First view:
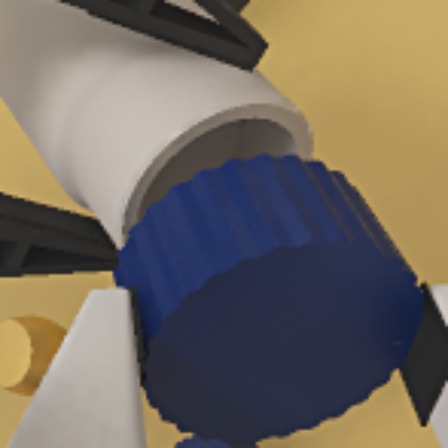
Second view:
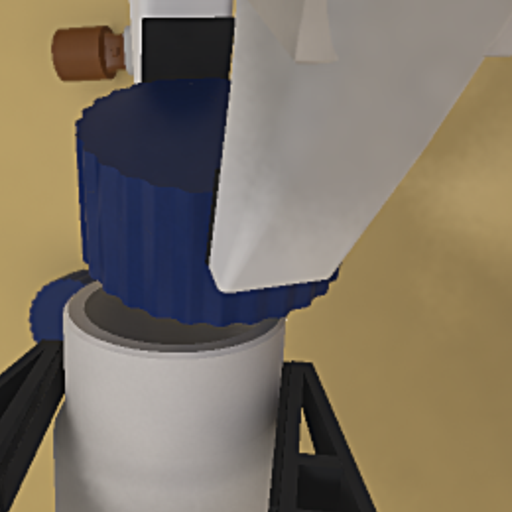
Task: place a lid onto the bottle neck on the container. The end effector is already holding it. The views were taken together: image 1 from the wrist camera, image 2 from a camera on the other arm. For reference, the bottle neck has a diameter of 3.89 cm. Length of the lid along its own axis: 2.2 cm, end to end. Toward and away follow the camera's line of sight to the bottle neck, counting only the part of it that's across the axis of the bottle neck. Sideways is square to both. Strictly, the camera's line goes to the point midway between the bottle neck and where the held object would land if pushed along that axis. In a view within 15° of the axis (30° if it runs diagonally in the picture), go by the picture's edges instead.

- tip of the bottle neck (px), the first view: [217, 196]
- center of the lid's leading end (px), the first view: [239, 263]
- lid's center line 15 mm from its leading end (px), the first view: [266, 321]
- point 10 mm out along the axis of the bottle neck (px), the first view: [247, 231]
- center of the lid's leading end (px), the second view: [213, 244]
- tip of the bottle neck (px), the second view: [176, 304]
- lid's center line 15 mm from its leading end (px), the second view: [217, 167]
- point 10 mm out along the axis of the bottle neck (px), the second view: [177, 251]
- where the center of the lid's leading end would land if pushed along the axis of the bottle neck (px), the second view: [211, 303]
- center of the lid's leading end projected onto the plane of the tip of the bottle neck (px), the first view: [207, 224]

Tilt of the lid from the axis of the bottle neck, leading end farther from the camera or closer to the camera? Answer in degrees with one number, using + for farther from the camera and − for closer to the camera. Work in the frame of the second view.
+14

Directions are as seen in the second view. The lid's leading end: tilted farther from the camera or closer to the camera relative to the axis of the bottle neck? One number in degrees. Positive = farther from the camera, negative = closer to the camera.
+14

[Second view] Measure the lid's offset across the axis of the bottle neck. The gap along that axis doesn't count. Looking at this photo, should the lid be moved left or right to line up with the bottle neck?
It should be moved left.

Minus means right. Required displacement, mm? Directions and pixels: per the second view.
6.1 mm

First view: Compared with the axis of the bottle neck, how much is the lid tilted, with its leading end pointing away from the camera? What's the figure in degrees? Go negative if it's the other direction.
+11

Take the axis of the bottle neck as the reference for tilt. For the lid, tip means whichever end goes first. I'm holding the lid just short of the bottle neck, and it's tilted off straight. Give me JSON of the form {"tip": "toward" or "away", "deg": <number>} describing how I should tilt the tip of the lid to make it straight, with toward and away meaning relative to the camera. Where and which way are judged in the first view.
{"tip": "toward", "deg": 11}
